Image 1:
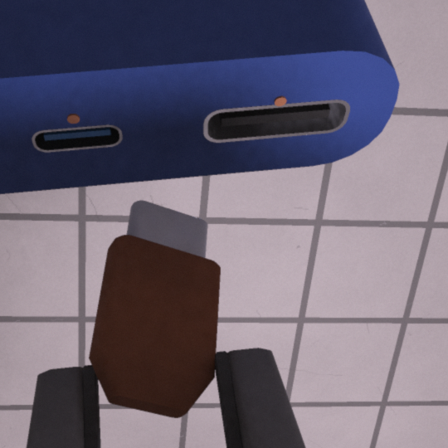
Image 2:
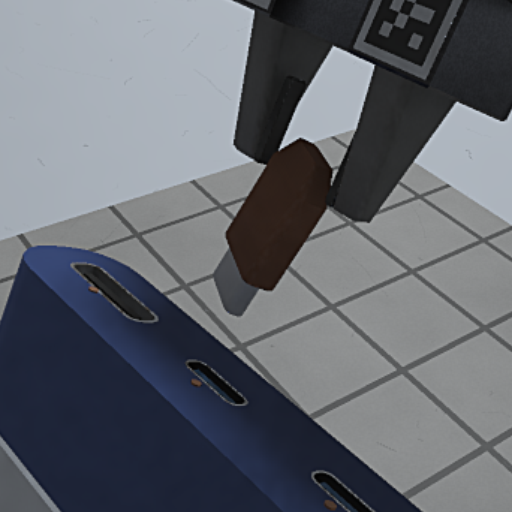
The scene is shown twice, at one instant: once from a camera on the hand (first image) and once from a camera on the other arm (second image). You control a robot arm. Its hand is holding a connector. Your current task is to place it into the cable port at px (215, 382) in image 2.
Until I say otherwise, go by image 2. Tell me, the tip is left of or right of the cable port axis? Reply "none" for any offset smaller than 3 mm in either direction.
left
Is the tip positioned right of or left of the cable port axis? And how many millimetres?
left, 4.7 mm
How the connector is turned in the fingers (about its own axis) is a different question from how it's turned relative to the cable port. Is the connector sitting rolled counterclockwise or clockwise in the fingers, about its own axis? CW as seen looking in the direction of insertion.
clockwise
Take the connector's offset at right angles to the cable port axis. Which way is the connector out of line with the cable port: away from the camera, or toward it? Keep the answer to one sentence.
It is out of line away from the camera.
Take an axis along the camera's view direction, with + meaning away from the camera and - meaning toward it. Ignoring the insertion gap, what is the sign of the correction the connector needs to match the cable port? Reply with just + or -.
-
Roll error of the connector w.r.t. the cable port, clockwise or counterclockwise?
clockwise
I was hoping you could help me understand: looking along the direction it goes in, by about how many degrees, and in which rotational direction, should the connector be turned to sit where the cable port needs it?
24° counterclockwise
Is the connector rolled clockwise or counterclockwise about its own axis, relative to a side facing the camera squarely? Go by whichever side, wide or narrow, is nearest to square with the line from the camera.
counterclockwise
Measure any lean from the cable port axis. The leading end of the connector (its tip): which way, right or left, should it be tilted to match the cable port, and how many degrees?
Right, 9°
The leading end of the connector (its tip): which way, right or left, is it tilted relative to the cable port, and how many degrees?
Left, 9°
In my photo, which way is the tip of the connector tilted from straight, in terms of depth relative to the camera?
Away from the camera
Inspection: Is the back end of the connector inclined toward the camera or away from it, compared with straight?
The back end is inclined 7° toward the camera.
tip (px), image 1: (169, 215)
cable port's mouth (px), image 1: (77, 138)
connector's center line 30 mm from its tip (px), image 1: (150, 380)
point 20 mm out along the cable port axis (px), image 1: (80, 236)
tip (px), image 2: (226, 295)
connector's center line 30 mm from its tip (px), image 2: (304, 172)
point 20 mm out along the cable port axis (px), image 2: (257, 287)
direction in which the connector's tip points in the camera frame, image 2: [-0.52, 0.77, 0.38]
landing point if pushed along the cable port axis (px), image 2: (207, 340)
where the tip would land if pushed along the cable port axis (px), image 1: (164, 169)
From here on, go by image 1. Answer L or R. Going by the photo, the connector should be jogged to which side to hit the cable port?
L
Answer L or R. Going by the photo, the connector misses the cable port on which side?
R
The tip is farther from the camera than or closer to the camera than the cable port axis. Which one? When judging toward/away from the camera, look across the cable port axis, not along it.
farther
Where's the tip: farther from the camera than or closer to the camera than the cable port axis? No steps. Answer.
farther
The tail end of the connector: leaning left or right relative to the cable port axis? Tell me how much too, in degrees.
left, 11 deg
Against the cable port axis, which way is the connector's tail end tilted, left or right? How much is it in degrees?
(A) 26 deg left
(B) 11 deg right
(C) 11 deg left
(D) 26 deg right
C
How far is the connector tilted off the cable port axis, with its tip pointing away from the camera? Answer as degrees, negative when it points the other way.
0
